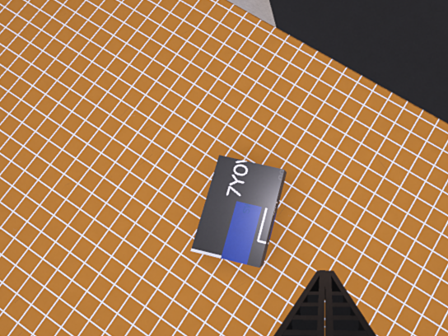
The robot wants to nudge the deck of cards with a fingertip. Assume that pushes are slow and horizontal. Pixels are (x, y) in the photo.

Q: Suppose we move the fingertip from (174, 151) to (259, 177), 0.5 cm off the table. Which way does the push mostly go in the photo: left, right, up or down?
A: right

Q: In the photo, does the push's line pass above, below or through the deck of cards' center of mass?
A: Above it

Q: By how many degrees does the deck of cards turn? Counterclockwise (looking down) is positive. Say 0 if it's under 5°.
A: -41
